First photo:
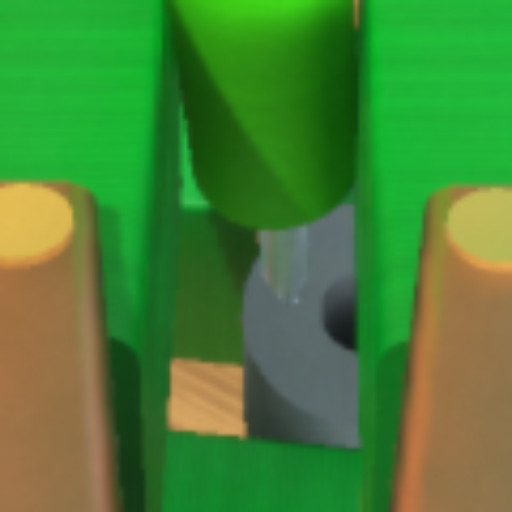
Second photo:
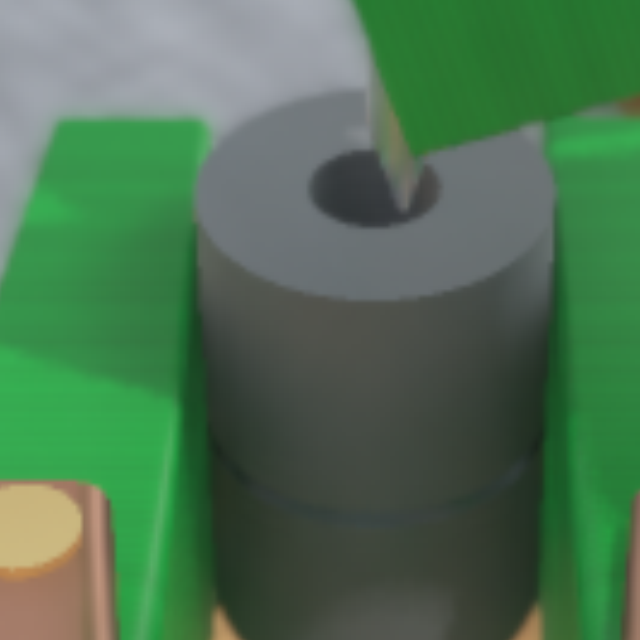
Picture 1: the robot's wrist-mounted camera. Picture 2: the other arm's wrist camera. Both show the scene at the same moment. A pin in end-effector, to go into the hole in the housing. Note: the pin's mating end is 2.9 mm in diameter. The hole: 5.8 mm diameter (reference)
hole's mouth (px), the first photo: (366, 311)
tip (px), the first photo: (289, 303)
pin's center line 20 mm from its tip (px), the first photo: (273, 129)
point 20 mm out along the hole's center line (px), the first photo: (377, 144)
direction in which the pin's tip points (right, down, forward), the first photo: [0.05, 0.61, 0.79]
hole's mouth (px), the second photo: (374, 187)
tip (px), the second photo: (403, 207)
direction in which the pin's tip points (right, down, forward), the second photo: [0.01, 0.79, 0.61]
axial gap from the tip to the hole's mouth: 2.4 mm
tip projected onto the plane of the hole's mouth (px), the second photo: (403, 254)
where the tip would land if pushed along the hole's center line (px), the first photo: (289, 322)
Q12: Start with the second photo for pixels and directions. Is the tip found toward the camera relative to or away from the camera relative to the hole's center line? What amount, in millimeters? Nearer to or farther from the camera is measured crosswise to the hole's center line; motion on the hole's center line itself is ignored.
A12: toward, 4.8 mm
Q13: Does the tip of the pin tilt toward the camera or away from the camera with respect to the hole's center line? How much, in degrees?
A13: away, 3°
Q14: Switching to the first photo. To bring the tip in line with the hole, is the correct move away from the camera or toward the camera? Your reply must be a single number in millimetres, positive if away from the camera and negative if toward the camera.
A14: 1.0
